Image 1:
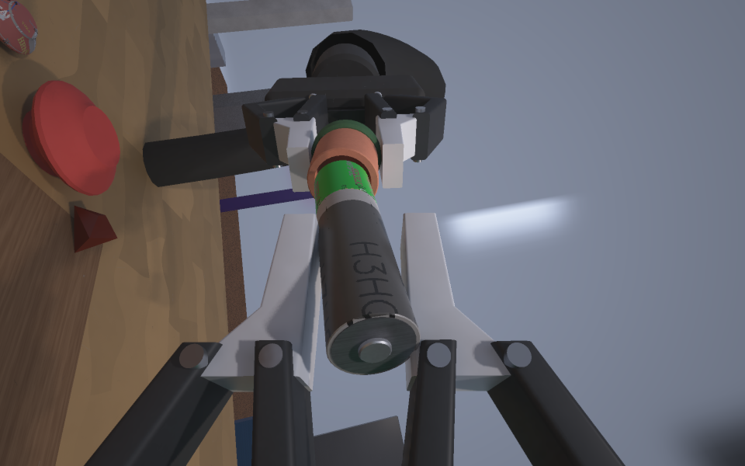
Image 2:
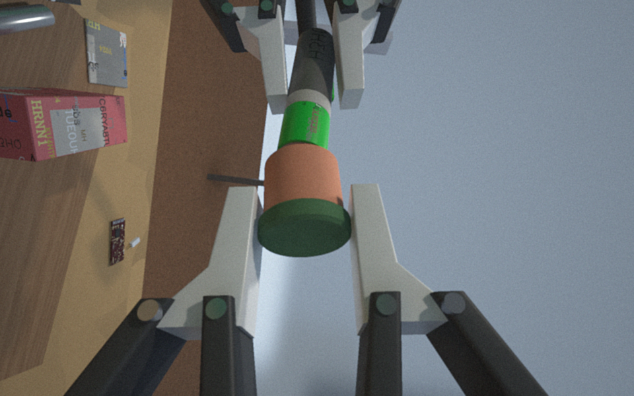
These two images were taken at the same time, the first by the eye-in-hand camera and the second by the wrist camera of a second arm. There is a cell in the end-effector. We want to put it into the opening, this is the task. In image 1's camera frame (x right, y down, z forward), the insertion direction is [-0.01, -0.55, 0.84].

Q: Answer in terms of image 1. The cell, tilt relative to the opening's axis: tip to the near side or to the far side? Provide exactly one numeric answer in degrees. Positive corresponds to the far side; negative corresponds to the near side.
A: -1
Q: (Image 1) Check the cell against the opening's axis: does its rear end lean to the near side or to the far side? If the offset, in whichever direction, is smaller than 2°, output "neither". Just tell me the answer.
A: neither
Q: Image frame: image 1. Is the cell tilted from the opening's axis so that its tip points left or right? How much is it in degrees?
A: 9° left
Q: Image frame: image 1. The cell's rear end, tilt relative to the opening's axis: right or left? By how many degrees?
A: 9° right
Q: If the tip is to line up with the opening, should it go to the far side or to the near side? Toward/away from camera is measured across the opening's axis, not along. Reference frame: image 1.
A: far side
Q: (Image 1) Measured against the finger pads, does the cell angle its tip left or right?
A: left
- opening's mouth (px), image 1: (342, 182)
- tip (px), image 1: (341, 185)
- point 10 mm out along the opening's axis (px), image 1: (341, 195)
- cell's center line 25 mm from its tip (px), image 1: (350, 228)
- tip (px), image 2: (301, 157)
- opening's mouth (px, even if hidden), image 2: (301, 167)
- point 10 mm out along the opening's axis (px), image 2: (300, 146)
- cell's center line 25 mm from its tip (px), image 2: (308, 107)
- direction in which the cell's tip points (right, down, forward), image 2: [-0.08, 0.86, -0.51]
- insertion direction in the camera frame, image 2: [0.07, 0.84, -0.54]
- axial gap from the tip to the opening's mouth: 0.6 cm
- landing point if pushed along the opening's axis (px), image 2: (302, 171)
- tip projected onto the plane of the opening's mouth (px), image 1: (343, 176)
